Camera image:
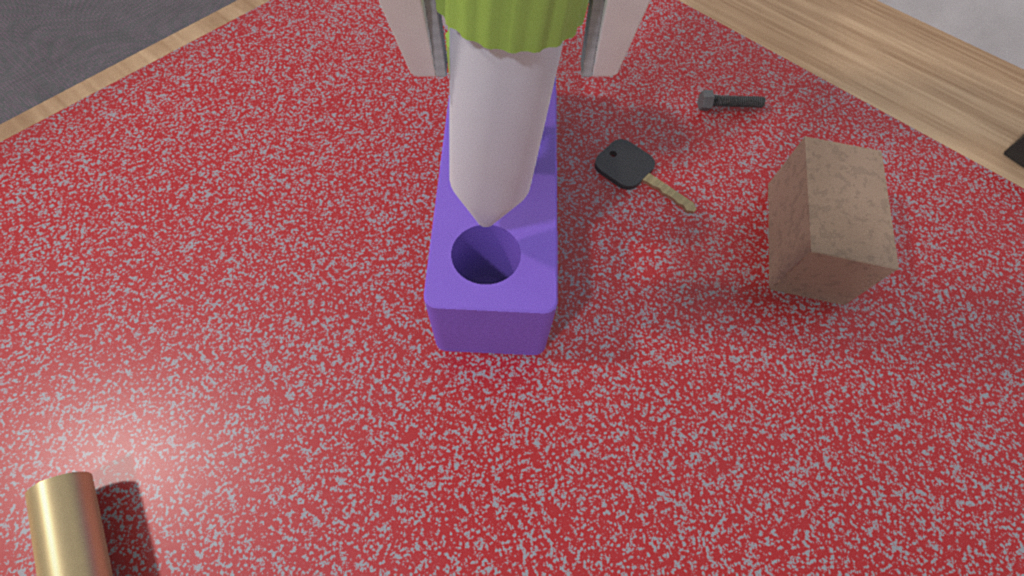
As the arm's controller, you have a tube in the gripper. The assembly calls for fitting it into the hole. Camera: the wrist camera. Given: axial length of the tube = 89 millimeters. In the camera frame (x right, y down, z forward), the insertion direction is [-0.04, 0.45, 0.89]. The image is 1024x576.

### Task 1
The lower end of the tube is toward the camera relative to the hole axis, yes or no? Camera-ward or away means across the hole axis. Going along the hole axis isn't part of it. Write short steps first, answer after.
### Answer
Leading end at (485, 219), hole at (486, 253)
Gap along the axis ≈ 14.9 mm
Pushed straight in, it lands at (486, 243)
Its miss has a component of 10.2 px away from the camera
Scale that way ≈ 2.42 px/mm
Offset = 10.2 / 2.42 = 4.2 mm
Answer: No

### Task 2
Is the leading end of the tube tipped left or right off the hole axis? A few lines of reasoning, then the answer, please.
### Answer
Leading end at (485, 219)
50 mm back along its center line: (499, 102)
If it were straight, that would be at (484, 100)
The difference has a component of 14.6 px right
At about 4.14 px/mm, that's 14.6 / 4.14 = 3.5 mm
Its top leans asin(3.5 / 50) = 4° that way, so its leading end points left
Answer: Left

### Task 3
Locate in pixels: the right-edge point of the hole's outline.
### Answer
(520, 253)

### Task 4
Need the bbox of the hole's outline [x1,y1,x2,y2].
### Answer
[451, 224, 520, 284]

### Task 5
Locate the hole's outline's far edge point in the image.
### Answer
(485, 224)

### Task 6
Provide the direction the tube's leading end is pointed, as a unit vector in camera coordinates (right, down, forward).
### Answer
[-0.11, 0.45, 0.89]

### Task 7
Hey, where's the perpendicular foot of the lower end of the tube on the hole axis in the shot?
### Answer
(485, 230)
